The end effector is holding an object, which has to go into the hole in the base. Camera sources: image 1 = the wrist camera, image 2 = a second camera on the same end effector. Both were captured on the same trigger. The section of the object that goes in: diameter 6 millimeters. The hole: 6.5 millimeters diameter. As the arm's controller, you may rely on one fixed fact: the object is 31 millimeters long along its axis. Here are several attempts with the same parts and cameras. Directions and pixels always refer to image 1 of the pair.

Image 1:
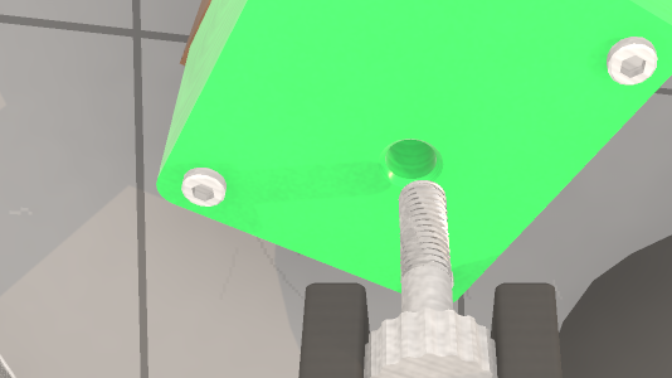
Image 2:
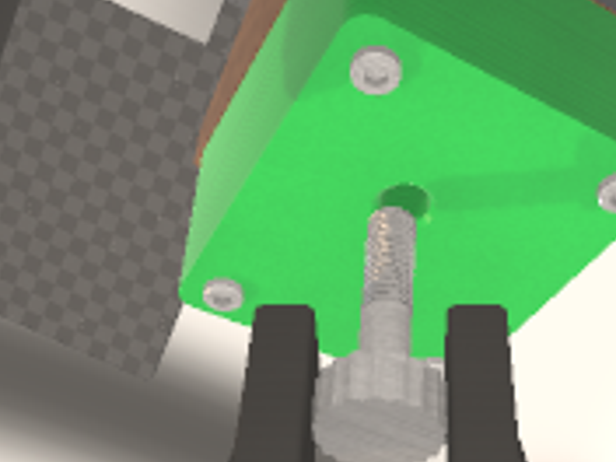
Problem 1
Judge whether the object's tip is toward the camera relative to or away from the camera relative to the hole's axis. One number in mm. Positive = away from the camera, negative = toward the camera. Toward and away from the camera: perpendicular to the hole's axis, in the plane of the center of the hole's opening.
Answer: 1.6
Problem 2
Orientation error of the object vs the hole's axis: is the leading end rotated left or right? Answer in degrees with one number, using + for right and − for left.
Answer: -2

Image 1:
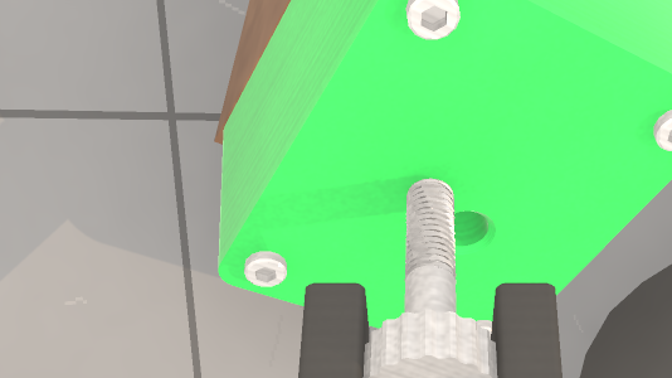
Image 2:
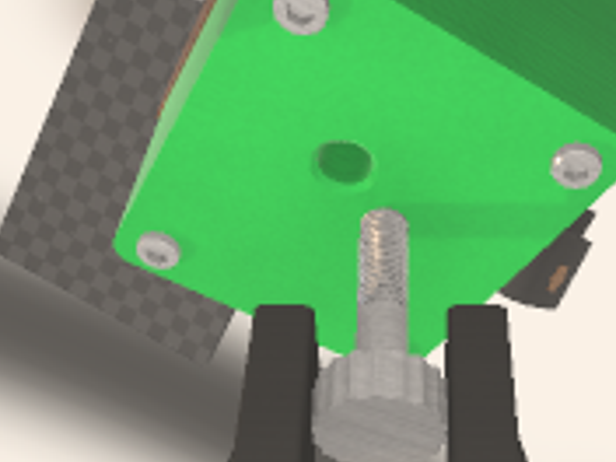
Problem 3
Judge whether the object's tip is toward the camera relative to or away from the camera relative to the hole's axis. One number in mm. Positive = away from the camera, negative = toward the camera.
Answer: -8.5
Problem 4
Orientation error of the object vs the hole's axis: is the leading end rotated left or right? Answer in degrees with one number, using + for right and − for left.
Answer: 6

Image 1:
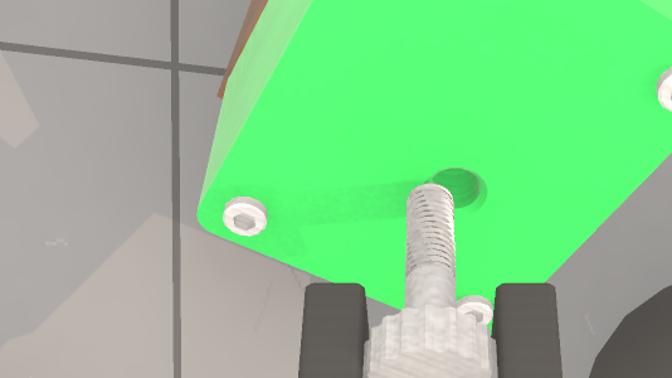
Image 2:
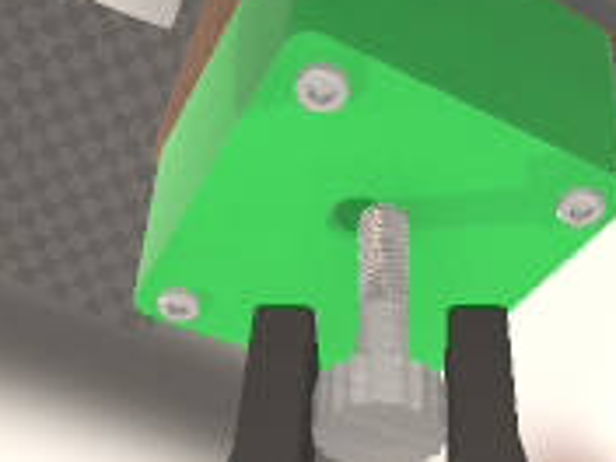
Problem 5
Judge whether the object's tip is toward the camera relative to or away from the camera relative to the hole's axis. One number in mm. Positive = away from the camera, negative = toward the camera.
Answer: 0.7
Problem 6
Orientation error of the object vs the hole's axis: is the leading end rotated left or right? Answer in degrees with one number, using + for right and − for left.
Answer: 0
